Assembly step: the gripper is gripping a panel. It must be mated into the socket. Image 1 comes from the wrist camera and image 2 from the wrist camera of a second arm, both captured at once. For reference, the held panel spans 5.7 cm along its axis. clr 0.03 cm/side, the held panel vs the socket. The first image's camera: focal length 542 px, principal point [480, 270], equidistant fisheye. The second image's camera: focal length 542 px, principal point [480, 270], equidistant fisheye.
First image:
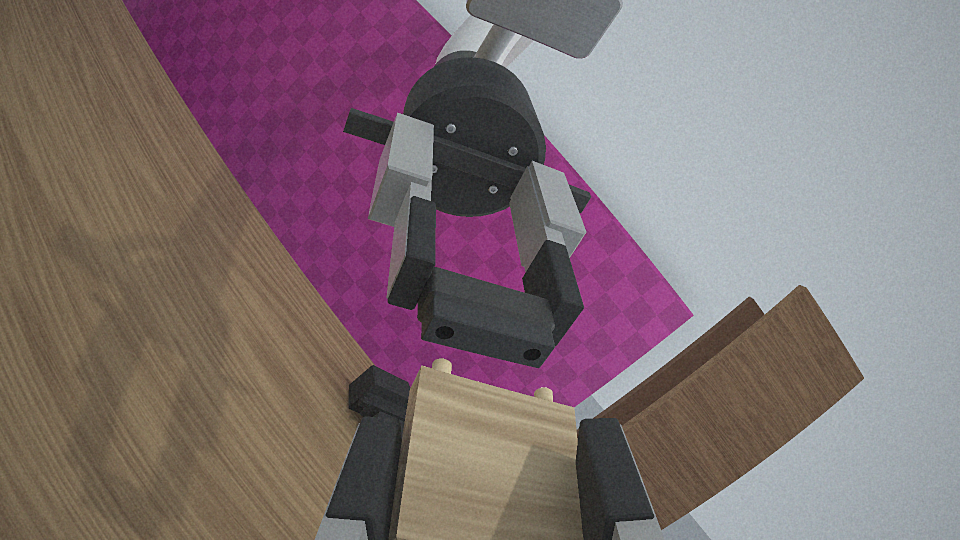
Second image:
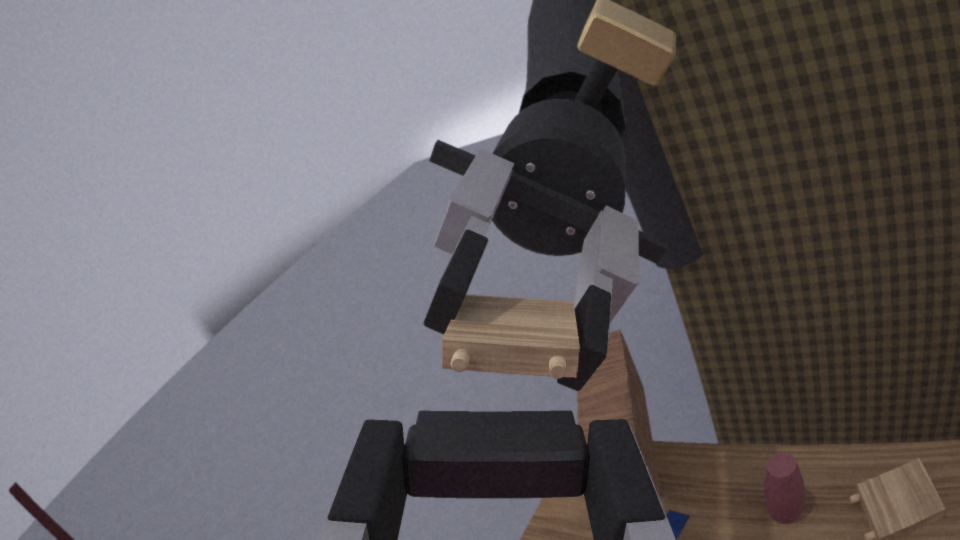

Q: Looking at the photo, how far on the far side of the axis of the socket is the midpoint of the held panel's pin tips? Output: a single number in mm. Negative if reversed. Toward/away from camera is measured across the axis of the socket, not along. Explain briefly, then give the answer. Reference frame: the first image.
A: The first image: leading end at [494, 378], socket at [489, 344]
The second image: leading end at [508, 368], socket at [495, 428]
Let g be the gap along the axis, d the offset away from the first image's camera, and s the offset to the right in the first image
s ≈ 0.3 mm
In the first image it looks 10.0 mm out along the axis: 0.73 g + 0.68 d = 10.0
In the second image it looks 19.0 mm out along the axis: 0.55 g - 0.73 d + 0.4 s = 19.0
Solving: g = 22.2 mm, d = -9.1 mm
Answer: -9.1
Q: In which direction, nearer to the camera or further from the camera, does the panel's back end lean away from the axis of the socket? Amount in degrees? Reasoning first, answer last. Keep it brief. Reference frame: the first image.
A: Leading end at [494, 378]
30 mm back along its center line: [491, 467]
If it were straight, that would be at [503, 468]
The difference has a component of 1.2 px nearer to the camera
At about 1.91 px/mm, that's 1.2 / 1.91 = 0.6 mm
Its back end leans asin(0.6 / 30) = 1° that way, so its leading end points further from the camera
Answer: 1 deg nearer
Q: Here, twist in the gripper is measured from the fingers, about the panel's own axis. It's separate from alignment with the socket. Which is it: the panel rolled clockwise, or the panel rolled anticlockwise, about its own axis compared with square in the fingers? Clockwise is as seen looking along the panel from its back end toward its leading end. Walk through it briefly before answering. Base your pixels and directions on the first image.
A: Across its leading end, its midline runs from [433, 360] to [551, 394]
Square in the fingers, that would run from [430, 376] to [557, 379]
So it's rolled about 22° clockwise
Answer: clockwise
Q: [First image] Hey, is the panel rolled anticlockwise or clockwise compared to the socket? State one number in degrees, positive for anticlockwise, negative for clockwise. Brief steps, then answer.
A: Across its leading end, its midline runs from [433, 360] to [551, 394]
Matched to the socket, that would run from [434, 359] to [550, 395]
So it's rolled about 2° anticlockwise
Answer: +2
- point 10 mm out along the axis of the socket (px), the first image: [491, 367]
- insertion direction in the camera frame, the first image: [-0.06, -0.63, 0.77]
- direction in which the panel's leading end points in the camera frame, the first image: [0.04, -0.62, 0.78]
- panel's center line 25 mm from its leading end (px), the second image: [512, 339]
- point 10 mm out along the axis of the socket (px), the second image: [495, 410]
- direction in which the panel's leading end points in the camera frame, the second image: [-0.12, 0.26, -0.96]
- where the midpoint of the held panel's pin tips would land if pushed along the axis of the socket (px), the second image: [510, 404]
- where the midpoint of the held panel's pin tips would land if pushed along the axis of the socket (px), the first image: [488, 324]
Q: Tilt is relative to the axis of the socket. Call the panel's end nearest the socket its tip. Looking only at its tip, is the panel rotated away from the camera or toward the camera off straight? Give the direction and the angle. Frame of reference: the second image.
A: Toward the camera, 2°
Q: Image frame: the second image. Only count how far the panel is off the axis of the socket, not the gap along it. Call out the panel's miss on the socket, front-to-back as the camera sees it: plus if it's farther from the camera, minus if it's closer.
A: -8.1 mm
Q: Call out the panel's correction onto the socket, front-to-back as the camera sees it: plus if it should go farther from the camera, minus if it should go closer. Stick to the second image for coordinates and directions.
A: +8.1 mm
